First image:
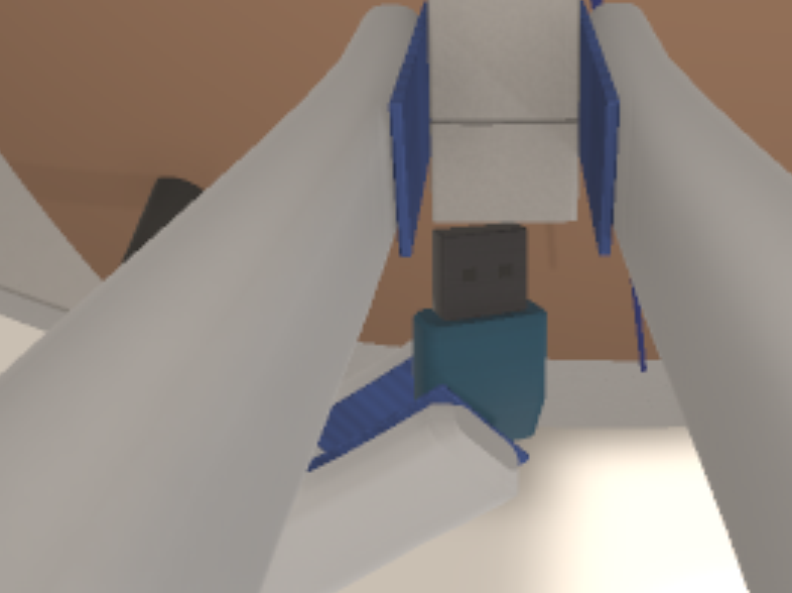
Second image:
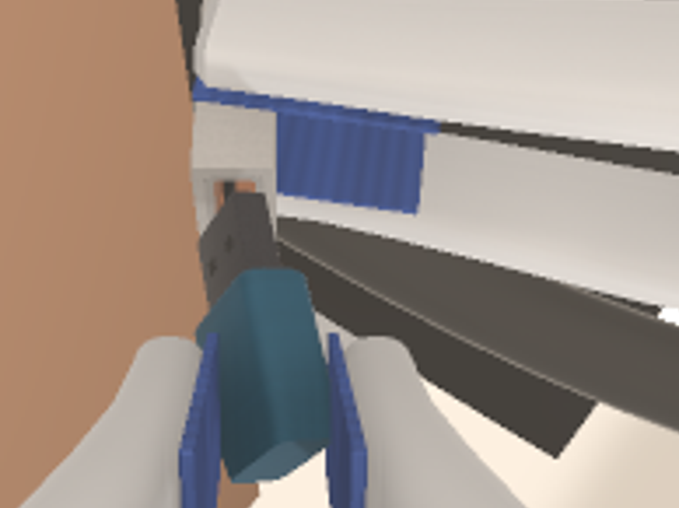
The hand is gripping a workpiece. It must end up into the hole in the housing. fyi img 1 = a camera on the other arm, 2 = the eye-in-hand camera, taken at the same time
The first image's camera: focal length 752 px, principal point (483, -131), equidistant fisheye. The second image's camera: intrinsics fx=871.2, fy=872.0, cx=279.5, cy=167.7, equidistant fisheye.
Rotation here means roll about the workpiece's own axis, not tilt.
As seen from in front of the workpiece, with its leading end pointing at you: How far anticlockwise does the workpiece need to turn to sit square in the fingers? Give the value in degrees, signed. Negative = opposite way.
-26
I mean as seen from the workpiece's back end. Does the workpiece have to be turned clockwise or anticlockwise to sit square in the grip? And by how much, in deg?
Anticlockwise, 26°
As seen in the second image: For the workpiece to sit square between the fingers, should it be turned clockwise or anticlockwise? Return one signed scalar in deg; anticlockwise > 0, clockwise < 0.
26
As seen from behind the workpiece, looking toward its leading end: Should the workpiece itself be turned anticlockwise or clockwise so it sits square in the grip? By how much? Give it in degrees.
Anticlockwise, 26°
